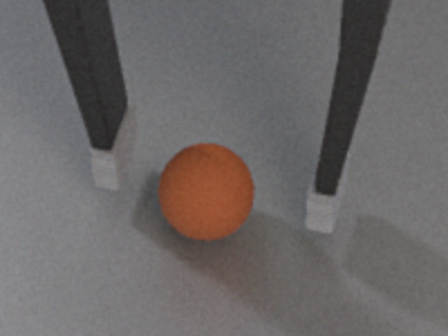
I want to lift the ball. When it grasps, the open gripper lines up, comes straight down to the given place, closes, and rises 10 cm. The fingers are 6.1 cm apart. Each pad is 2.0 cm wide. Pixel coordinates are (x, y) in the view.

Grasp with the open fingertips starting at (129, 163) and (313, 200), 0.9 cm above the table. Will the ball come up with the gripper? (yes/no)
yes
